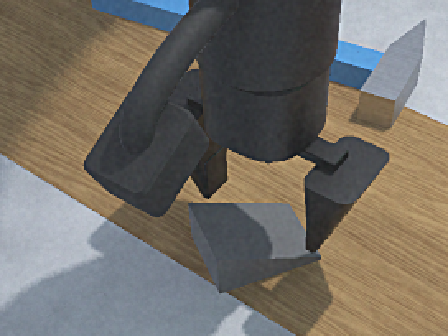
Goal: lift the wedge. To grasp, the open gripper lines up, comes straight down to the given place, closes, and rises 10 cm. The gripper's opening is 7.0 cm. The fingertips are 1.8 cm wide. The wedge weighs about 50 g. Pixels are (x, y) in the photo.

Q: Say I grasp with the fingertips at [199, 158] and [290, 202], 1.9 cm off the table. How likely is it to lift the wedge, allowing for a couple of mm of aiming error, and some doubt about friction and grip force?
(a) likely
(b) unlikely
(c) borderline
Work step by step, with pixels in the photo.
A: Way in: clear.
Between the pads: nothing. They close 0.6 cm short of it.
Answer: b
